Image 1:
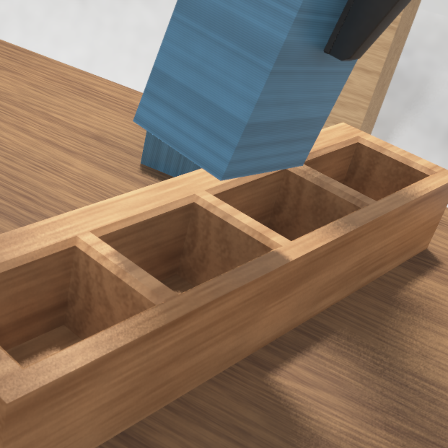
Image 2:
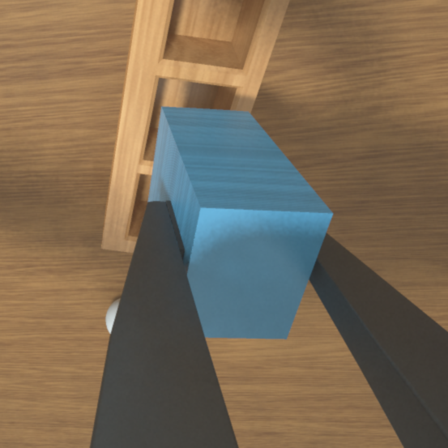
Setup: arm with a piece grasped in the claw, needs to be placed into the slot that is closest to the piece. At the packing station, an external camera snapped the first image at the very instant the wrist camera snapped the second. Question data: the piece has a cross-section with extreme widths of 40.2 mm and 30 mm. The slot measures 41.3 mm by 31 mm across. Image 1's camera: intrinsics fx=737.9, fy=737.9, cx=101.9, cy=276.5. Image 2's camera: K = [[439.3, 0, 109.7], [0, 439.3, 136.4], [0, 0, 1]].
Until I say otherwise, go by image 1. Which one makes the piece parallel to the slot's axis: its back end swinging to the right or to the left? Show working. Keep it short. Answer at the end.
Leading end at (220, 144)
30 mm back along its center line: (269, 34)
If it were straight, that would be at (249, 30)
The difference has a component of 20.5 px to the right
At about 4.16 px/mm, that's 20.5 / 4.16 = 4.9 mm
Its back end leans asin(4.9 / 30) = 9° that way, so its leading end points to the left
=> Left

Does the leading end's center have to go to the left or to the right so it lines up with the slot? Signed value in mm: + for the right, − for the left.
-2.5

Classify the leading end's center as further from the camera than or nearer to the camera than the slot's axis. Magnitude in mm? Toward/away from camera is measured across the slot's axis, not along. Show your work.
Image 1: leading end at (220, 144), slot at (187, 238)
Image 2: leading end at (195, 160), slot at (187, 128)
Let g be the gap along the axis, d the offset away from image 1's camera, and s the offset to the right in image 1
s ≈ 2.5 mm
In image 1 it looks 26.2 mm out along the axis: 0.86 g + 0.51 d = 26.2
In image 2 it looks 11.8 mm out along the axis: 0.55 g - 0.8 d - 0.23 s = 11.8
Solving: g = 28.2 mm, d = 3.9 mm
=> Further, 3.9 mm

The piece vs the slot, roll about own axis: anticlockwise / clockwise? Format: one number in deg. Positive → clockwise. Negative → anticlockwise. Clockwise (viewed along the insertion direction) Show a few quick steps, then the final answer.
Across its leading end, its midline runs from (180, 117) to (264, 172)
Matched to the slot, that would run from (181, 117) to (263, 173)
So it's rolled about 2° anticlockwise
=> -2

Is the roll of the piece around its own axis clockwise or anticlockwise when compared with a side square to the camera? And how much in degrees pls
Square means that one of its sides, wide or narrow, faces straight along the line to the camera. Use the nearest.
Clockwise, 29 deg

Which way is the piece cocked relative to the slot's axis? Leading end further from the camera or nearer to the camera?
Nearer

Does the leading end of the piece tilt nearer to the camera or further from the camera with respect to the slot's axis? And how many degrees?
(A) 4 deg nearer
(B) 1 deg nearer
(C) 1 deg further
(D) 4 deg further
A
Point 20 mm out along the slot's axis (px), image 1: (203, 175)
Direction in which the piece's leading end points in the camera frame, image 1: [-0.31, 0.80, 0.52]
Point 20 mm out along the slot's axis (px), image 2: (191, 157)
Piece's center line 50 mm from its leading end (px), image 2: (237, 256)
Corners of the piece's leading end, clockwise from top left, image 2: (161, 106), (248, 111), (225, 208), (147, 205)
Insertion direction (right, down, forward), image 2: [0.07, -0.56, 0.82]
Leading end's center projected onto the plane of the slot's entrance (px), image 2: (189, 119)
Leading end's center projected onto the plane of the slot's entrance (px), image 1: (198, 234)
